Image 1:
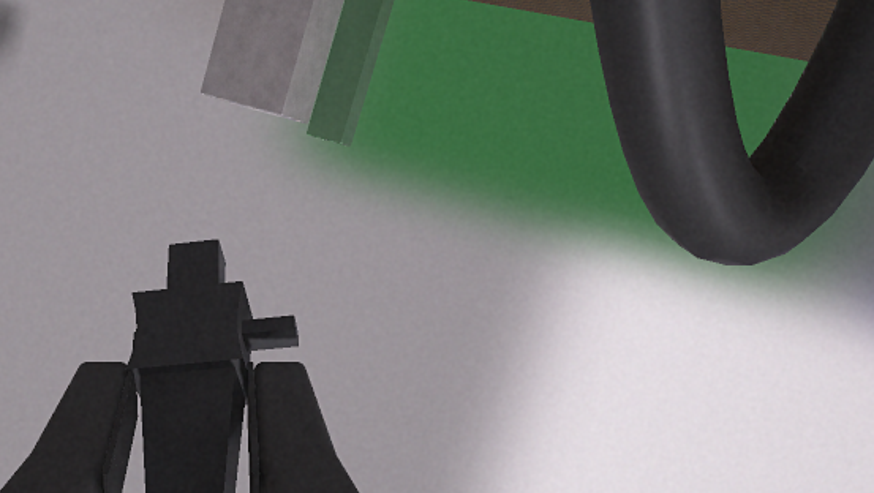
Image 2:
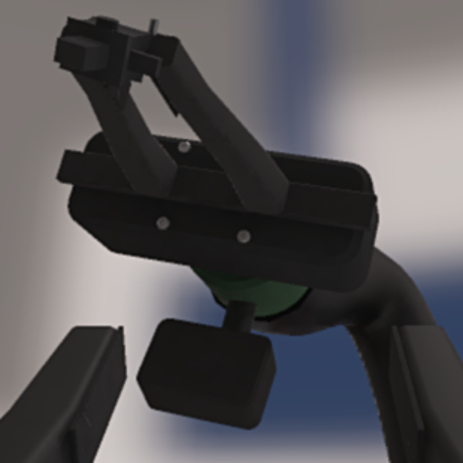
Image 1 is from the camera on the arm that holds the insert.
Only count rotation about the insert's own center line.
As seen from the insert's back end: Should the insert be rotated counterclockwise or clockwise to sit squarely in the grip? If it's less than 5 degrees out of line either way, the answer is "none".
clockwise

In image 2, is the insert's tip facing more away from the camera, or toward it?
toward

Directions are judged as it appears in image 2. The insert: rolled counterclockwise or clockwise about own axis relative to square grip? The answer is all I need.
clockwise

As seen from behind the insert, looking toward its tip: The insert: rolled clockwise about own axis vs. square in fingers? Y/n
no
